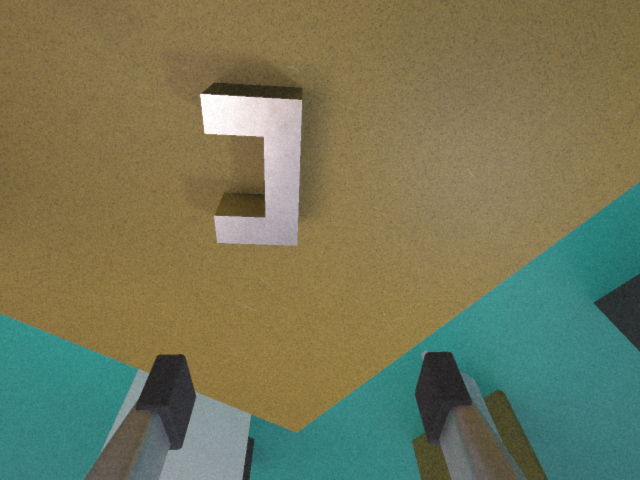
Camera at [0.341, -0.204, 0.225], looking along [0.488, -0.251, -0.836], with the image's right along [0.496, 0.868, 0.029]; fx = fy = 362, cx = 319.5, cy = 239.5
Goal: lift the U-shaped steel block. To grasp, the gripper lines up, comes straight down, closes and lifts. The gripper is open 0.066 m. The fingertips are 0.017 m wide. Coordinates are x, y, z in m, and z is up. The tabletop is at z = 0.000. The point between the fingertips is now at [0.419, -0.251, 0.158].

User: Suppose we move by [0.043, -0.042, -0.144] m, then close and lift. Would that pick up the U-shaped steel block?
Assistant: No

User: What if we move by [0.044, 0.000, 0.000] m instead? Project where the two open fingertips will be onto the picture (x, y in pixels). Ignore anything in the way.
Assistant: [276, 443] and [464, 440]

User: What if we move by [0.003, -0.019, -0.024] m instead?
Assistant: [172, 340] and [355, 339]

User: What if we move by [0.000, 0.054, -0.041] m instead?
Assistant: [346, 221] and [533, 221]

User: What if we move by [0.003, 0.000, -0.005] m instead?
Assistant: [203, 367] and [418, 365]

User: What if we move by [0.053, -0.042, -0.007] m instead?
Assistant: [203, 466] and [366, 463]

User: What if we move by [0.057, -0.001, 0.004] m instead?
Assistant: [292, 472] and [475, 468]
